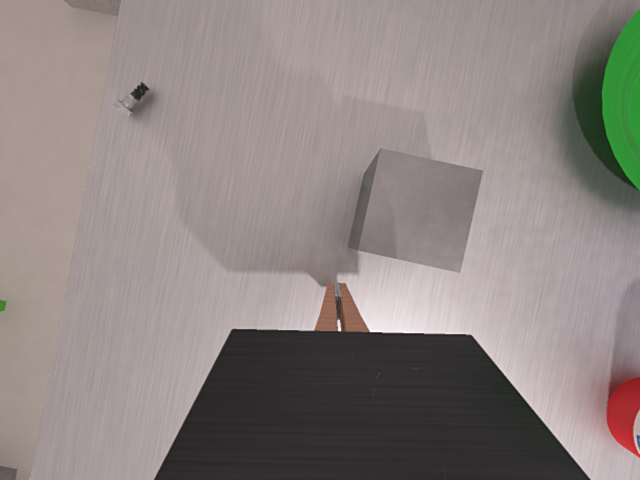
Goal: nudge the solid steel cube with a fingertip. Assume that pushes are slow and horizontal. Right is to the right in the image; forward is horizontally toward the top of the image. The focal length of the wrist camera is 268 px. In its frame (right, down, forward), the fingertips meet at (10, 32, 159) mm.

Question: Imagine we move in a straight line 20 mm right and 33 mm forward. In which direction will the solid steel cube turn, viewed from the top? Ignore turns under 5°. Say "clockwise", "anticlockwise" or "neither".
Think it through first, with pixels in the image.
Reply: The push goes from (336, 293) to (369, 237).
In the image, it goes mostly up.
The center of mass is at (404, 215). Projected to the push's height, it's at (398, 216).
The push's line passes left of the center of mass.
Pushing up, left of the center of mass, turns it clockwise.
Answer: clockwise
